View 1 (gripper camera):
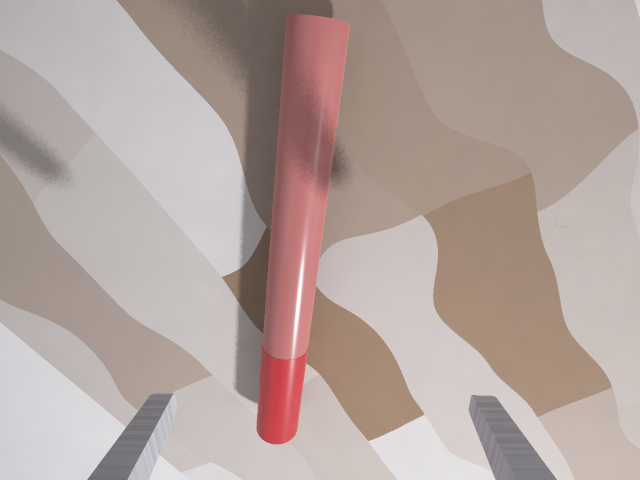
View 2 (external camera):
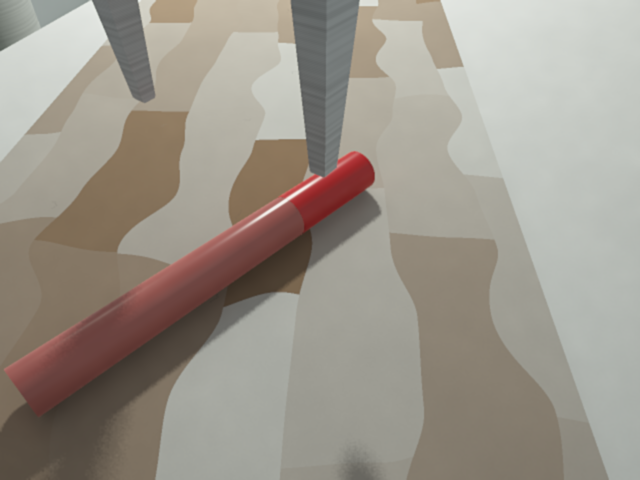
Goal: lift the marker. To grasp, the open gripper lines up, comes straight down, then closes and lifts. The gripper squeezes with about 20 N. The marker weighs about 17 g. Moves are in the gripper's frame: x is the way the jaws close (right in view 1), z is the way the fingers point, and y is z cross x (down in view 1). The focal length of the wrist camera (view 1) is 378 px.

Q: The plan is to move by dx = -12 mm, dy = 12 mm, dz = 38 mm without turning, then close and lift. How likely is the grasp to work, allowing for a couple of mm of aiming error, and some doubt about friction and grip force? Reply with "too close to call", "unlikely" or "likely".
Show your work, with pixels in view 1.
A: Open fingertips: [184, 340] and [390, 341]
Their height above the table: 7 mm
Way in: clear.
The fingers overlap it by 9 mm from their tips.
Width at the pads: 16 mm
Once gripped, the pads press on it head-on.
Weight: about 17 g
Center of mass: [293, 269], 29 mm horizontally from the middle of where it's gripped
The pads can hold that.
Answer: likely

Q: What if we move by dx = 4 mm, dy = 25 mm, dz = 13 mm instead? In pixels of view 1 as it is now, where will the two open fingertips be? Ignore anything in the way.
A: [216, 428] and [454, 430]

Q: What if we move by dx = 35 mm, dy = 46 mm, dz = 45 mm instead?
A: [317, 400] and [498, 401]

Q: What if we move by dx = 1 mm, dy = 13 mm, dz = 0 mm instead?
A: [186, 437] and [465, 439]

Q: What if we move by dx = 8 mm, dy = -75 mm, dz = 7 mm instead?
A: [171, 69] and [561, 69]

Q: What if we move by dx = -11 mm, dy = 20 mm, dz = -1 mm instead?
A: [144, 459] and [418, 461]
